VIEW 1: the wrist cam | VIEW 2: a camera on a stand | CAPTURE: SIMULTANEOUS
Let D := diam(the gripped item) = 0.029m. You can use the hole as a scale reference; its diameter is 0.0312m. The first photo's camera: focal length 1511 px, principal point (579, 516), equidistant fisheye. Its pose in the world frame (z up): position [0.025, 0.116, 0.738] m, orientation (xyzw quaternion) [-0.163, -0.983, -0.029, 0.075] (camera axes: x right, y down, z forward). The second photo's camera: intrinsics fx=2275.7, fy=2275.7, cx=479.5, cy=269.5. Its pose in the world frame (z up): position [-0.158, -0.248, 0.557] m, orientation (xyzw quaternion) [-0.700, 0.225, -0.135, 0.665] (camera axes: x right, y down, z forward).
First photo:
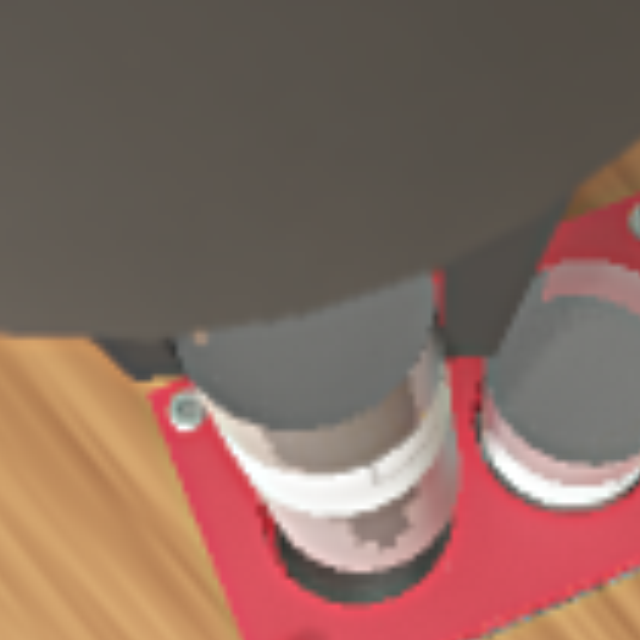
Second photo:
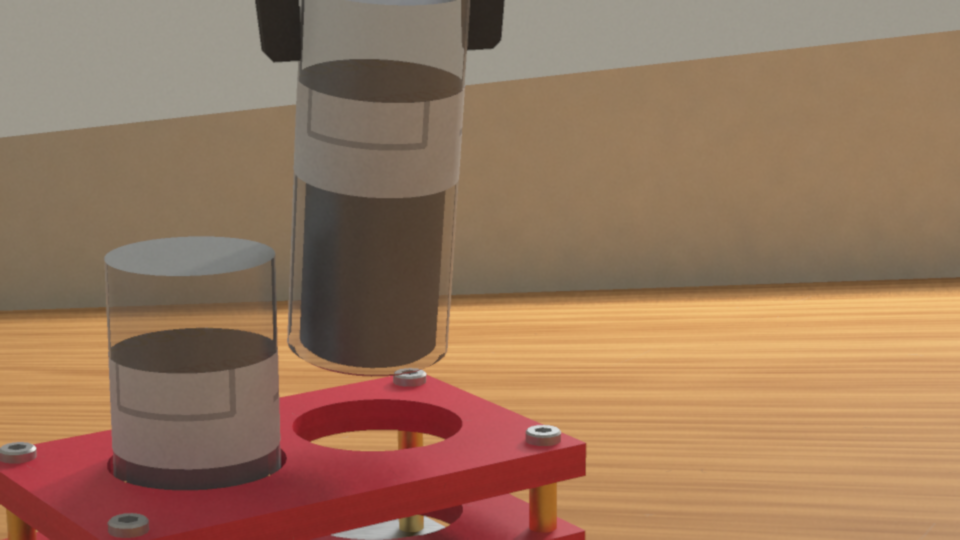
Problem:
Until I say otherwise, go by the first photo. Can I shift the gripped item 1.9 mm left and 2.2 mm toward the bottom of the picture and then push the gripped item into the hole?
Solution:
Not yet. Swing the gripped item's tail end 3° right and 6° toward the bottom of the picture, pivoting on its tip. Then make that move, and guide it straight in.
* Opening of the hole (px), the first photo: (357, 507)
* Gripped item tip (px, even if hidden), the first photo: (364, 477)
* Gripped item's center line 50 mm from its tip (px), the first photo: (321, 357)
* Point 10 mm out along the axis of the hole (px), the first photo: (353, 497)
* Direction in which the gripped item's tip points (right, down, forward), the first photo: [-0.03, 0.25, 0.97]
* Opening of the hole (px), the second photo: (377, 424)
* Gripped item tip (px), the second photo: (367, 349)
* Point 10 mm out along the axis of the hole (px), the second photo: (376, 371)
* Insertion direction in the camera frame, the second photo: [0.00, 0.97, 0.24]
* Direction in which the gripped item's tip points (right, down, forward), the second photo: [-0.06, 0.94, 0.33]
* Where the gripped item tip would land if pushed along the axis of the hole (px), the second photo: (368, 428)
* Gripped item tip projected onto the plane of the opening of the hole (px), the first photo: (369, 493)
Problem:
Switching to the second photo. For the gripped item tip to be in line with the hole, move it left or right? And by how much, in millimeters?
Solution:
Right, 1.6 mm
